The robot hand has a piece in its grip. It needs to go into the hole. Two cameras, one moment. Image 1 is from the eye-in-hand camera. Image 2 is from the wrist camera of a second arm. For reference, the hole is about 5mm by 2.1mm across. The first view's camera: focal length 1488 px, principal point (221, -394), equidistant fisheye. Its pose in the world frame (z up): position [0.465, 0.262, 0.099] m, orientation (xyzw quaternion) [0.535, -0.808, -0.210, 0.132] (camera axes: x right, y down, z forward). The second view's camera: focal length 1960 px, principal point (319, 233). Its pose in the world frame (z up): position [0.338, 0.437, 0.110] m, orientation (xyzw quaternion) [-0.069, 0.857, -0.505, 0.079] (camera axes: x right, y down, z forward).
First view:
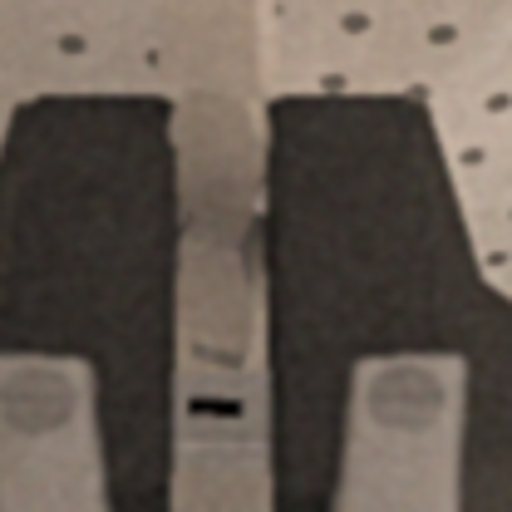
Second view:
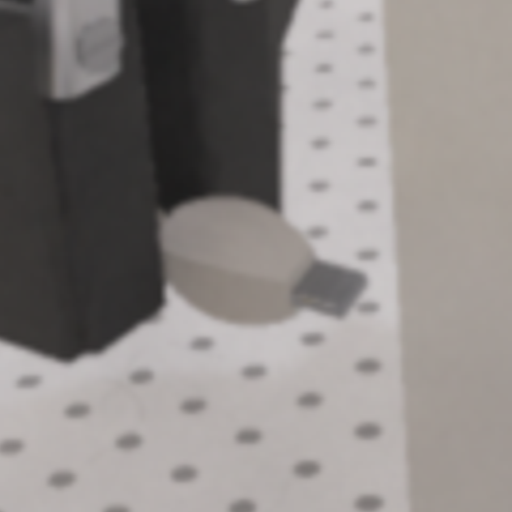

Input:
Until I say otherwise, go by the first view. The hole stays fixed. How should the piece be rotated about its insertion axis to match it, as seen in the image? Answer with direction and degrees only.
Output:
counterclockwise 17 degrees
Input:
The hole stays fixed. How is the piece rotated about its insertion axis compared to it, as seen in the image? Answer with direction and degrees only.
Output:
clockwise 17 degrees
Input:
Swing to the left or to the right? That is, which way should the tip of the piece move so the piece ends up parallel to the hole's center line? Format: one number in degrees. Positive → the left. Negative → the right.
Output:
2
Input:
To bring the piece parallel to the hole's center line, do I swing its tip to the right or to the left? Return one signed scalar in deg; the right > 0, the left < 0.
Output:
-2
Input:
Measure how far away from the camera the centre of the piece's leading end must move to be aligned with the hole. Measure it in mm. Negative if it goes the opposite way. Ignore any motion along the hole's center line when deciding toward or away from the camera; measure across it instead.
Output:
1.5
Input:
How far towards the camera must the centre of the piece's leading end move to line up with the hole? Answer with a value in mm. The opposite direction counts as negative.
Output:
-1.5
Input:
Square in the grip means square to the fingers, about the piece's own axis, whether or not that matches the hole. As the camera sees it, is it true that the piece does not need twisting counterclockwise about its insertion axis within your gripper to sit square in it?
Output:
No
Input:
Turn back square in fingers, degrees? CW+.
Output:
-18°
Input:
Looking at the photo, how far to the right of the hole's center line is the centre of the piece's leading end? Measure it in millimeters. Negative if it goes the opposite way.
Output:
0.1
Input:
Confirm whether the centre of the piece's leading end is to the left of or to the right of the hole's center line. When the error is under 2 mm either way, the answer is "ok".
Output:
ok
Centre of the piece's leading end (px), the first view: (219, 358)
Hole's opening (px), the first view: (215, 407)
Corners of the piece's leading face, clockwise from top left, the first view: (196, 344), (247, 357), (242, 372), (190, 358)
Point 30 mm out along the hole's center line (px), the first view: (227, 205)
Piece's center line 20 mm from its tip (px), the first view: (219, 214)
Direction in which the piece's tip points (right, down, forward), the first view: [0.00, 0.88, 0.48]
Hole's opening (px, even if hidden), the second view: (470, 349)
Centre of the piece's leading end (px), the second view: (354, 296)
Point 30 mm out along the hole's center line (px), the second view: (173, 254)
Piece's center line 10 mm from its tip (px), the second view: (253, 267)
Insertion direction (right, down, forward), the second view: [0.80, 0.24, -0.55]
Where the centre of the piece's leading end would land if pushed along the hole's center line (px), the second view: (469, 332)
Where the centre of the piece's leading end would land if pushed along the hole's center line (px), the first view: (215, 421)
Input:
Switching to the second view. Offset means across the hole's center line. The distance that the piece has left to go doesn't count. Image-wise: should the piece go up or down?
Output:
Down
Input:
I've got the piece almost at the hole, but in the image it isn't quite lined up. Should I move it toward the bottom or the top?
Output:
bottom
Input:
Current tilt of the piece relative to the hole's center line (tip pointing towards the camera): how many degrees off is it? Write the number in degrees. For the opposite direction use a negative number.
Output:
-2
